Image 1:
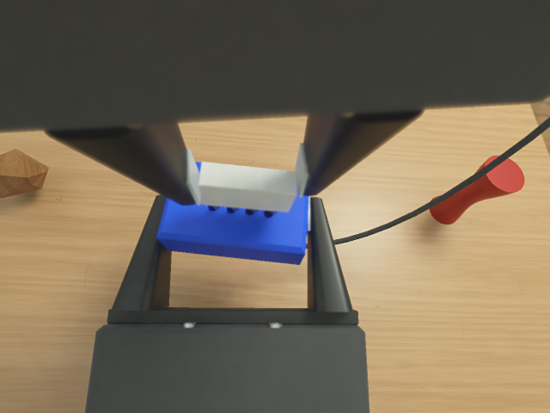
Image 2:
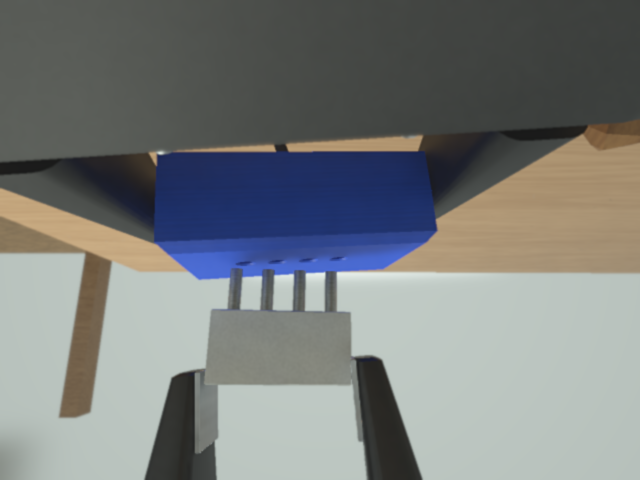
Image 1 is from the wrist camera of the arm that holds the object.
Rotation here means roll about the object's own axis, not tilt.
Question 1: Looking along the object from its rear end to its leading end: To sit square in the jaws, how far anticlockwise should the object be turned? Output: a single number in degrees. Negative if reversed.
8
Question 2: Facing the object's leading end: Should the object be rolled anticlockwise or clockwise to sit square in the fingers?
clockwise
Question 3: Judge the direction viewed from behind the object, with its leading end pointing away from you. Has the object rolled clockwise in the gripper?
yes
